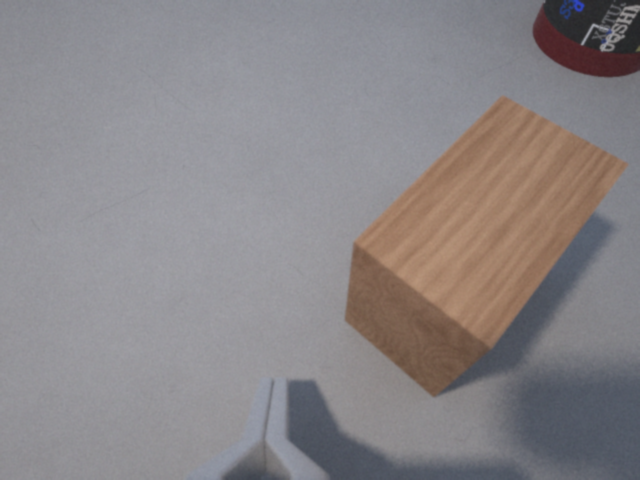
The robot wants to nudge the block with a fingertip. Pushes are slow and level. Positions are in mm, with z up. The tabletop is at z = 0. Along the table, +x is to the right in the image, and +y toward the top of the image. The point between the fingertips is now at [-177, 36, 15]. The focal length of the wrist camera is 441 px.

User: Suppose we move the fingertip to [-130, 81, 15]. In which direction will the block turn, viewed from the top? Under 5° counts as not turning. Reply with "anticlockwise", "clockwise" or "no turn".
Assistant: clockwise

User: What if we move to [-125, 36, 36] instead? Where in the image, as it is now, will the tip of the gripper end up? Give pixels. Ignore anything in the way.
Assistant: [447, 380]

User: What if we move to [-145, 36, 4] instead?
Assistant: [369, 399]

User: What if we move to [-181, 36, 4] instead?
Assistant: [264, 400]
